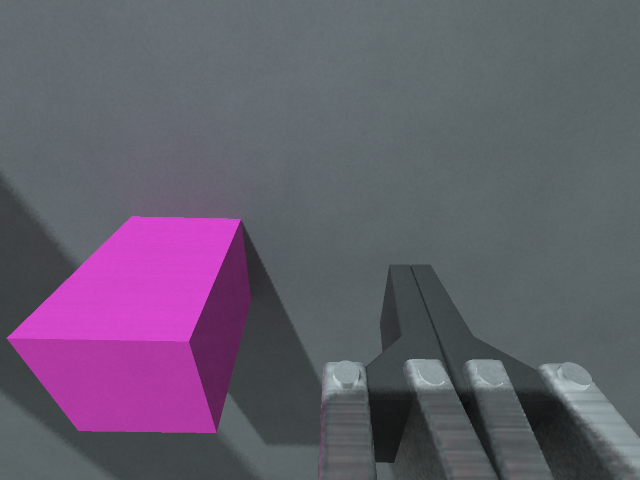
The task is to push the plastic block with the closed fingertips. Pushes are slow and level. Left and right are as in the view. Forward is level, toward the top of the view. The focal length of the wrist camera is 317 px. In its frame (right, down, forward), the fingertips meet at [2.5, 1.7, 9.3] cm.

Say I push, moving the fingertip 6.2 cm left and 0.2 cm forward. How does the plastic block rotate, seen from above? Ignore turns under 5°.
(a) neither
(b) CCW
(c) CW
a

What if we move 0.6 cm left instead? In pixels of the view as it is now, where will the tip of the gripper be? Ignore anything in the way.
[382, 297]

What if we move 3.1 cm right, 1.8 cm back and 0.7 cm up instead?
[499, 353]
